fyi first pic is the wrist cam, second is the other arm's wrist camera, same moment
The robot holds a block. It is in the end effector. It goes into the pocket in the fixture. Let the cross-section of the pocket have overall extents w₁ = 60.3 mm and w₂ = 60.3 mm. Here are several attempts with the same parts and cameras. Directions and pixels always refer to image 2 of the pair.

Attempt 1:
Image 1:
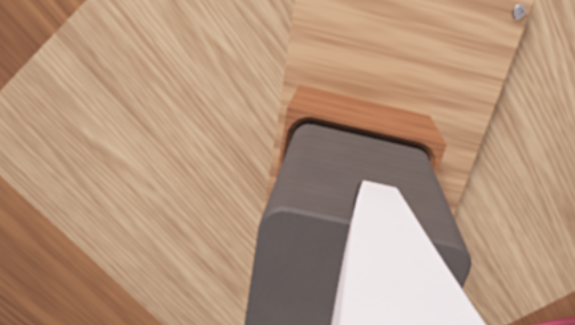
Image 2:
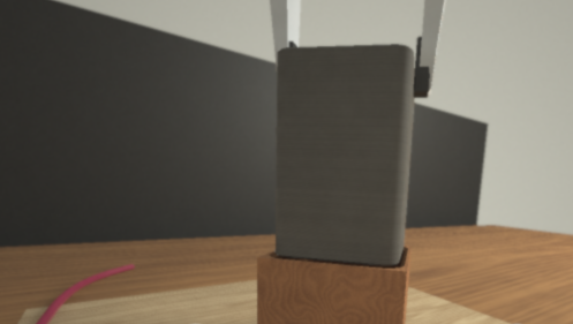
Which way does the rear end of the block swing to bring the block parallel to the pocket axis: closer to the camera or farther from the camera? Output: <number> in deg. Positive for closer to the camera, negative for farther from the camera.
0.0
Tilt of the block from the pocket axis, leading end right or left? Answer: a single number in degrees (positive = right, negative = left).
0.0
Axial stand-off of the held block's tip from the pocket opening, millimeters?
0 mm

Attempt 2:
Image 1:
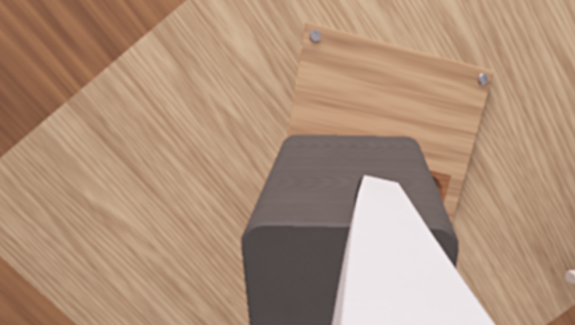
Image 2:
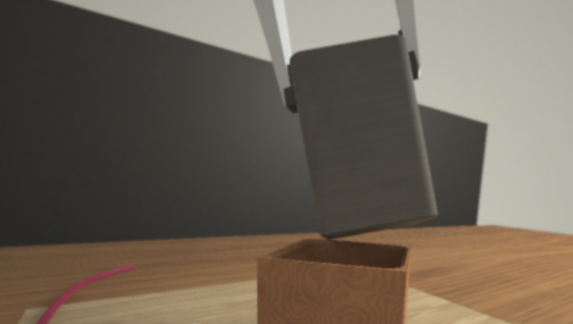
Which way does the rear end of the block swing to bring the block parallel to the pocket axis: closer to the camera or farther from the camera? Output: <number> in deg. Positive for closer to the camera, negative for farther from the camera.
9.9
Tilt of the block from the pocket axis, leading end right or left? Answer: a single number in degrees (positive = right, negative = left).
13.2
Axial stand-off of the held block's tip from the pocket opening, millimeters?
11 mm
